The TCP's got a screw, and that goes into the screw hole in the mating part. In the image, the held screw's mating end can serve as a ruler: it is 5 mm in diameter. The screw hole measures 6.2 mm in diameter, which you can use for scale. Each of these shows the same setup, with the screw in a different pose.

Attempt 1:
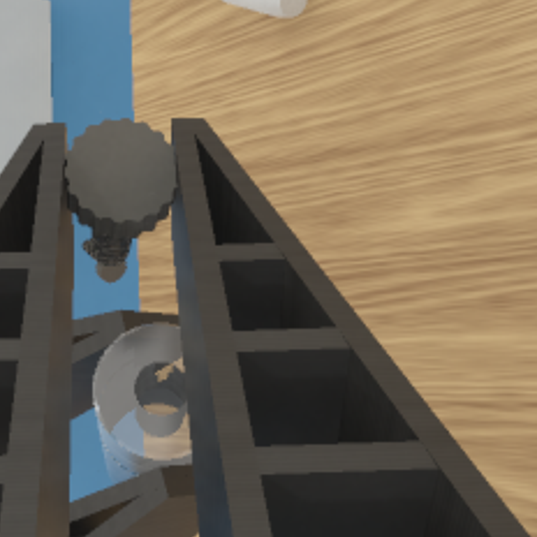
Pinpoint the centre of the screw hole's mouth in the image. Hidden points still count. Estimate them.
(161, 388)

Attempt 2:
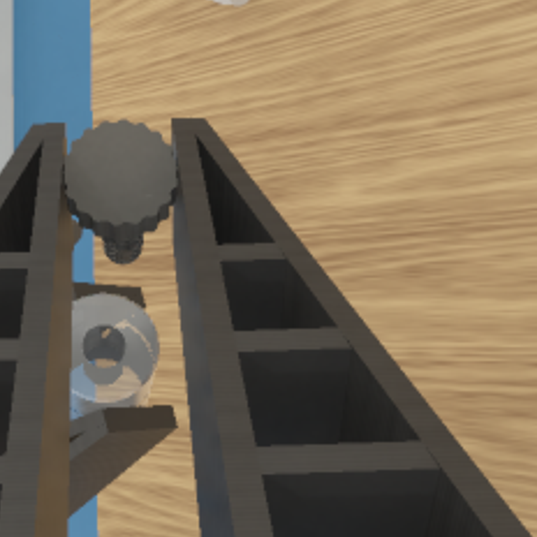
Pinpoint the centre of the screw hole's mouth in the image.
(104, 345)

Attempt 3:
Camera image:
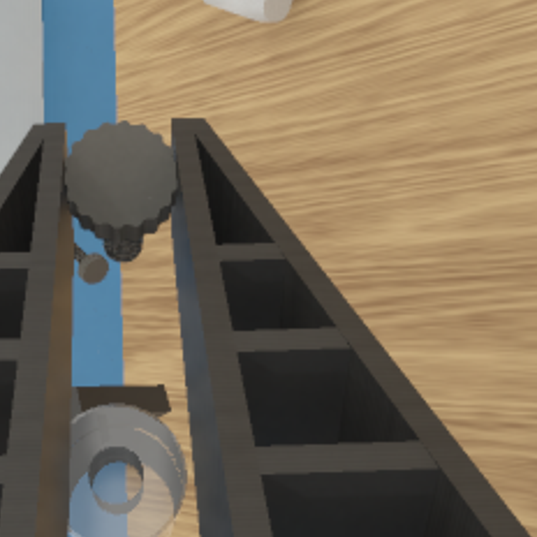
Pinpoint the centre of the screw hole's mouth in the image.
(116, 474)

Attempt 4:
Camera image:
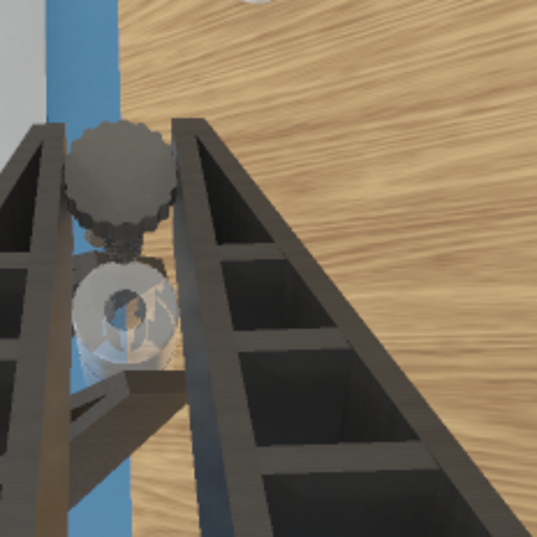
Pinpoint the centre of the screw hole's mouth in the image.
(125, 309)

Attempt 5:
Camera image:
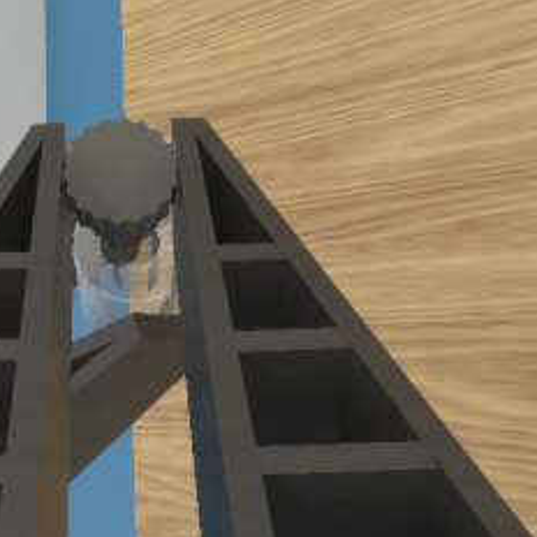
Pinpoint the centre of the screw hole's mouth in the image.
(134, 242)
